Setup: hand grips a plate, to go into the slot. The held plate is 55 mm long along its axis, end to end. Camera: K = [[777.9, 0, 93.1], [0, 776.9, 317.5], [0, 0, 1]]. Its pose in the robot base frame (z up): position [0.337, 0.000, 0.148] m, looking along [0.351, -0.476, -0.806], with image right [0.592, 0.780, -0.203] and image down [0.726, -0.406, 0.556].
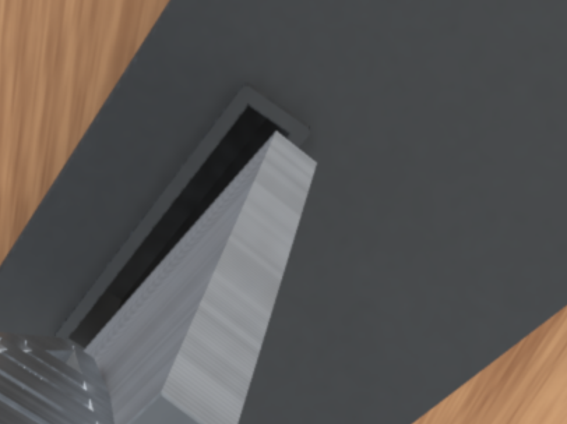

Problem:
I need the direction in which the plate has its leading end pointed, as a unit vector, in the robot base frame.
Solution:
[0.08, 0.12, -0.99]

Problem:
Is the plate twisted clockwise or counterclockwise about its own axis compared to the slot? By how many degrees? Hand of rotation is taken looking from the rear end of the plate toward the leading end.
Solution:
Clockwise, 1°

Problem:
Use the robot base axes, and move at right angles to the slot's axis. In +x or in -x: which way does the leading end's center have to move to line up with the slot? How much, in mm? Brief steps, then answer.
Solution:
Move right ≈ -2.6 mm, along [0.72, 0.69, 0.00]
Move away from the camera ≈ 5.5 mm, along [0.69, -0.72, 0.00]
x: -2.6 × 0.72 + 5.5 × 0.69 = 1.9 mm
Answer: +x, 1.9 mm

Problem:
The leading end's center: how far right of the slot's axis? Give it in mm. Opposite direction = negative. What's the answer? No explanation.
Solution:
2.6

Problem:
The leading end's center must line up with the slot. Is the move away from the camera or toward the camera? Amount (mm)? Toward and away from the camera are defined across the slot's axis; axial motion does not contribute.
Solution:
Away, 5.5 mm

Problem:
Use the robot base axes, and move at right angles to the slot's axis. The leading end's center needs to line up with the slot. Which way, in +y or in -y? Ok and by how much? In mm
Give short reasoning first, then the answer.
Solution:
Move right ≈ -2.6 mm, along [0.72, 0.69, 0.00]
Move away from the camera ≈ 5.5 mm, along [0.69, -0.72, 0.00]
y: -2.6 × 0.69 + 5.5 × -0.72 = -5.8 mm
Answer: -y, 5.8 mm

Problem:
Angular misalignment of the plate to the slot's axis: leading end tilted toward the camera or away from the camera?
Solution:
Toward

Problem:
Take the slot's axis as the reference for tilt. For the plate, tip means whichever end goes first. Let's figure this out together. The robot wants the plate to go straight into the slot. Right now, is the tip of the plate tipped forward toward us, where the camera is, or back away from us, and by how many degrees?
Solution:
Forward toward us, 2 degrees.

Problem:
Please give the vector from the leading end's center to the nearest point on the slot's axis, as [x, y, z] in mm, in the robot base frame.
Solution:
[1.9, -5.8, 0.0]

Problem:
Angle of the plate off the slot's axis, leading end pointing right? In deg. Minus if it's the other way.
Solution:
8
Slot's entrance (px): (166, 248)
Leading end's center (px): (174, 279)
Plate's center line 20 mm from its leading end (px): (136, 354)
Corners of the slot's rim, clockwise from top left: (248, 105), (289, 134), (101, 360), (67, 339)
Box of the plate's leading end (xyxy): [69, 130, 317, 389]
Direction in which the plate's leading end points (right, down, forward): [0.34, -0.54, 0.77]
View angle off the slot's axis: 30°
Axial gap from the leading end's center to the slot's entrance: 18.2 mm
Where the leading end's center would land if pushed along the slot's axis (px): (187, 225)
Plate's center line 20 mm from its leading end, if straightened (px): (157, 357)
